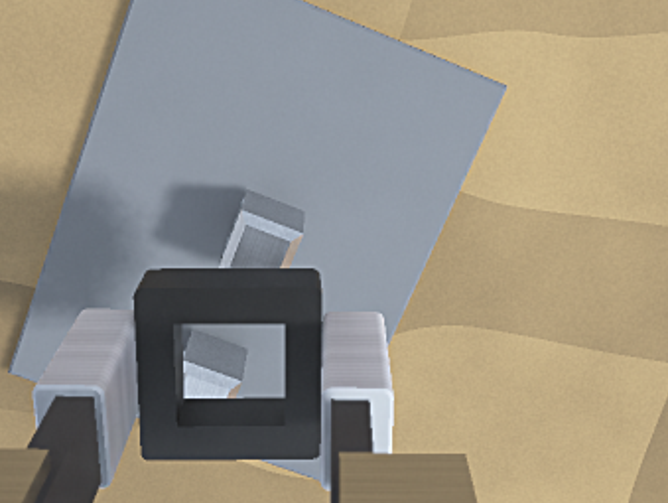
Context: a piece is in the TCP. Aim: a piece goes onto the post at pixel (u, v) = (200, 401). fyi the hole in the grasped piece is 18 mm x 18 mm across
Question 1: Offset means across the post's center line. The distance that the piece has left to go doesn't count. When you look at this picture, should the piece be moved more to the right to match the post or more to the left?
left
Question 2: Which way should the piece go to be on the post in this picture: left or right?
left
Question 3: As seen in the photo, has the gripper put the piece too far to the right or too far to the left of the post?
It has put it too far to the right.
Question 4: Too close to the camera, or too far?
Too close.
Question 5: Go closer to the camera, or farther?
Farther.
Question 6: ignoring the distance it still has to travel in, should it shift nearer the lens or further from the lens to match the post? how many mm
further from the lens, 28.0 mm
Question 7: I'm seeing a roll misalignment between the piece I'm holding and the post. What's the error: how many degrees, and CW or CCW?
22° CCW
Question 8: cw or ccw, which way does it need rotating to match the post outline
cw
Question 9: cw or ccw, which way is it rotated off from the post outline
ccw
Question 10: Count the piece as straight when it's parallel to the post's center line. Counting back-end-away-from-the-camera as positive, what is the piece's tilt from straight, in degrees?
-4 degrees
